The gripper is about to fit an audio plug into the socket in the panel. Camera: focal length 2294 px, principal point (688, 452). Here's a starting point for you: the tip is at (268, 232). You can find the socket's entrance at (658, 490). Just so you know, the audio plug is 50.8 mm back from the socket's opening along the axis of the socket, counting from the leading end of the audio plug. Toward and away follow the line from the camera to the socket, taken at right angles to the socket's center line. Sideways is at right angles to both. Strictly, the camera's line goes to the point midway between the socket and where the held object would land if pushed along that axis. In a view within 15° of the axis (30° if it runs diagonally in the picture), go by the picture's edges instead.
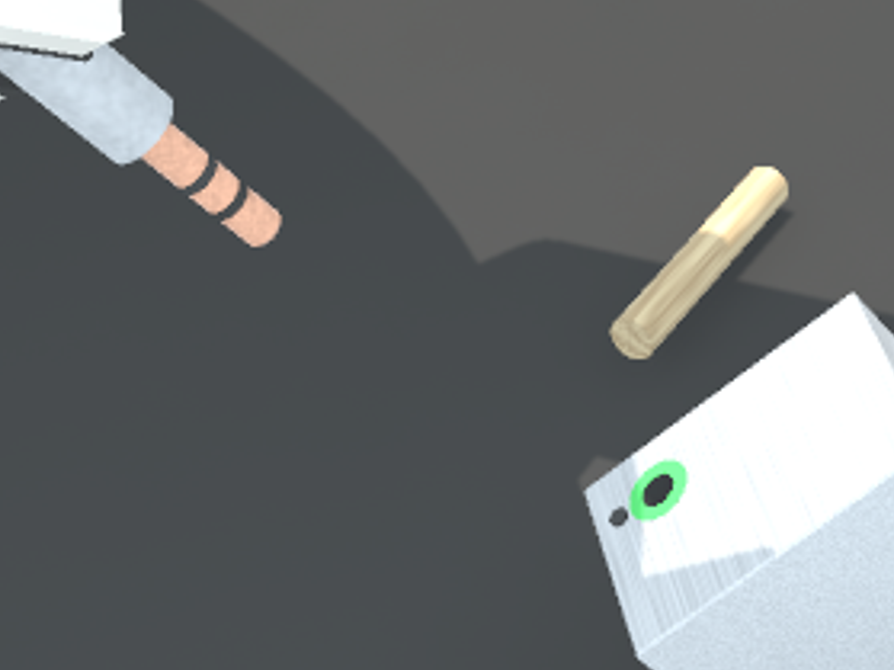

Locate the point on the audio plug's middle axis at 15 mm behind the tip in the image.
(132, 121)
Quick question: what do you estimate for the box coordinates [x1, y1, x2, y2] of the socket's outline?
[642, 473, 674, 507]
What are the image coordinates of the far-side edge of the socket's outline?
(648, 482)
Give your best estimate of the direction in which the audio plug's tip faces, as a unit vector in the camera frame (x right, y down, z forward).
[0.57, 0.50, 0.65]
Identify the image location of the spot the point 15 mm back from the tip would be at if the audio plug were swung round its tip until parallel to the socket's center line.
(133, 116)
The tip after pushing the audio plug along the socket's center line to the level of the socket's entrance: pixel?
(638, 549)
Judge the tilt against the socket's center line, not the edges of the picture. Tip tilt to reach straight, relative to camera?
2° toward the camera.
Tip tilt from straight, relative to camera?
2° away from the camera.
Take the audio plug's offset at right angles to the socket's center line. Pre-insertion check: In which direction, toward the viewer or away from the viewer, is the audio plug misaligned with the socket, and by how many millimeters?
Toward the viewer, 4 mm
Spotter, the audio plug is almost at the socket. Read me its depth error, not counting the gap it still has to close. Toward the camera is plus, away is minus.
+4 mm
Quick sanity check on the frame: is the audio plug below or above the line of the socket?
Below
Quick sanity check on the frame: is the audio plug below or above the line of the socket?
Below
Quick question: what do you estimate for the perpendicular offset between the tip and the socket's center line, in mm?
7
